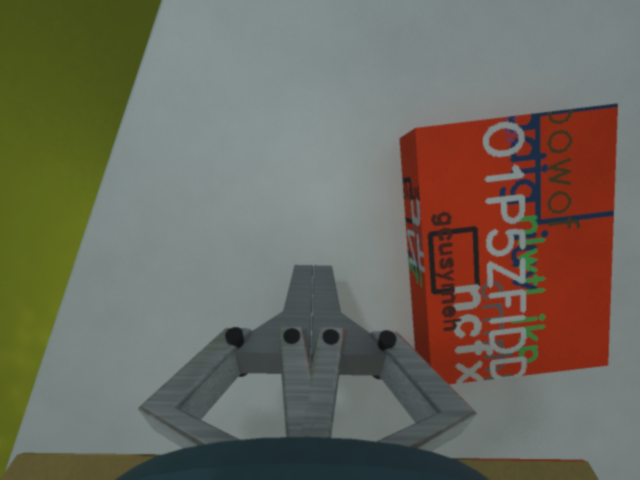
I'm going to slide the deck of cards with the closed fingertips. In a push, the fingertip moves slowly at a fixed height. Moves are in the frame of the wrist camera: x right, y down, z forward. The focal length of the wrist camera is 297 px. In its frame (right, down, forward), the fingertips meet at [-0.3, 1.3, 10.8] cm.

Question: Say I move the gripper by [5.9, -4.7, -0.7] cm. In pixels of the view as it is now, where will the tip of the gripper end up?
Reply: [485, 139]

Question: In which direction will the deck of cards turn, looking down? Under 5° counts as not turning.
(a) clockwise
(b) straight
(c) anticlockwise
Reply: a

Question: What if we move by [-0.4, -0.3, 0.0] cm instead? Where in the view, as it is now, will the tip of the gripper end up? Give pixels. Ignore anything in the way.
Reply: [301, 266]
